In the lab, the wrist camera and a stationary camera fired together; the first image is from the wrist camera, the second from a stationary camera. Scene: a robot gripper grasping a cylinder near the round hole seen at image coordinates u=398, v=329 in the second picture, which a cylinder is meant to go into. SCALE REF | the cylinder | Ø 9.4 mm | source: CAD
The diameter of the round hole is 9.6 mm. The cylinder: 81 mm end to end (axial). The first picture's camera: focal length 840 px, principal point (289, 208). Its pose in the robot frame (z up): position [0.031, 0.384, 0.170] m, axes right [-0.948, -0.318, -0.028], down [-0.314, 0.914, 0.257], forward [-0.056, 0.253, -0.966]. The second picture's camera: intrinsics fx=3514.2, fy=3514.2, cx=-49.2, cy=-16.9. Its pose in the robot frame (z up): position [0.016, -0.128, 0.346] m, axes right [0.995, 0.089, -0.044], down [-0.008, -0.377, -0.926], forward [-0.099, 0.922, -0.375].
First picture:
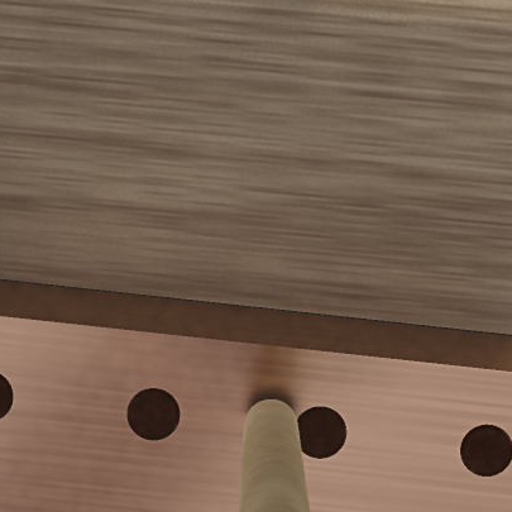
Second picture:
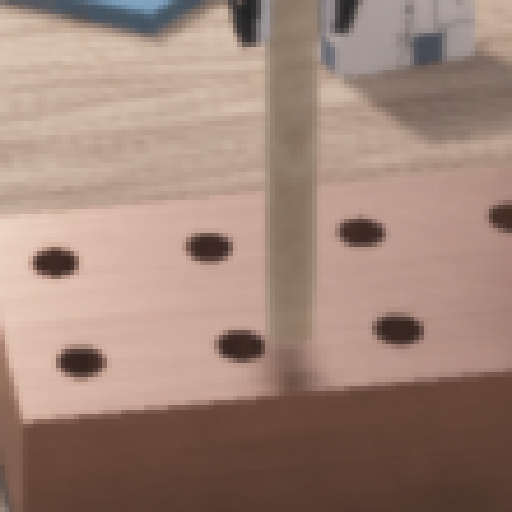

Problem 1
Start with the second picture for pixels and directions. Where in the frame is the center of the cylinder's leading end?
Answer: (290, 329)
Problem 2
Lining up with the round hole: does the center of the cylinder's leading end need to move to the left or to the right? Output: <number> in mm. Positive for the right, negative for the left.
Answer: 20.1
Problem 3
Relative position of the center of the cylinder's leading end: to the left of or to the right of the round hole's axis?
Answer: left
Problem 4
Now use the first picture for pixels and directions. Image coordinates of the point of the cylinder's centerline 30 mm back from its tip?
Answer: (273, 489)
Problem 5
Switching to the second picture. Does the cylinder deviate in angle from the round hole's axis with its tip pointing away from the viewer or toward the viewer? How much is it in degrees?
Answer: away, 2°
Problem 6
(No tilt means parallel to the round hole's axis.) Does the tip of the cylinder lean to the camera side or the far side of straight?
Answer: It leans to the far side, by 2°.
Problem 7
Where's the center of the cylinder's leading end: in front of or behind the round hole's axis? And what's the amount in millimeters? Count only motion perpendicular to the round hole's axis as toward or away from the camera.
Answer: in front, 7.1 mm
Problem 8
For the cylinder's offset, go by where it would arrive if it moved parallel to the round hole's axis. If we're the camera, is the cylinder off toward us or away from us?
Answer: toward us
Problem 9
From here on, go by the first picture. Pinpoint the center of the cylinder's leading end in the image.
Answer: (270, 425)
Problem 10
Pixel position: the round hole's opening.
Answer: (153, 414)
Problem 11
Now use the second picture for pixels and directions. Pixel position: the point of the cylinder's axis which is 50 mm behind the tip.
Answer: (291, 115)
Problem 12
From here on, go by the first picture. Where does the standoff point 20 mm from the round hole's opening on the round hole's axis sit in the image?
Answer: (132, 452)
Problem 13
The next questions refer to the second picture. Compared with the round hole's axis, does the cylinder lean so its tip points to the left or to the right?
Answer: right
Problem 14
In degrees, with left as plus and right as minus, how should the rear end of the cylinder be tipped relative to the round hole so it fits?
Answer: -2°
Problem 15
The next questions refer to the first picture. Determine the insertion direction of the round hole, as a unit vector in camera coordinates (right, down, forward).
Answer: [0.01, -0.06, 1.00]
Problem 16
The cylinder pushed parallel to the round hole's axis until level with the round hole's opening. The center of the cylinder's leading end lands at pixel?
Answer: (271, 418)
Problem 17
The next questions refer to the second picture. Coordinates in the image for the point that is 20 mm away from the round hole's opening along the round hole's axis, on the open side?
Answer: (404, 245)
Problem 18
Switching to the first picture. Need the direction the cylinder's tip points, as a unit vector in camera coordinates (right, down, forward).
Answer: [-0.03, -0.04, 1.00]
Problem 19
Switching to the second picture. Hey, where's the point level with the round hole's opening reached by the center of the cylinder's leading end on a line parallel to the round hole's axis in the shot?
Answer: (289, 346)
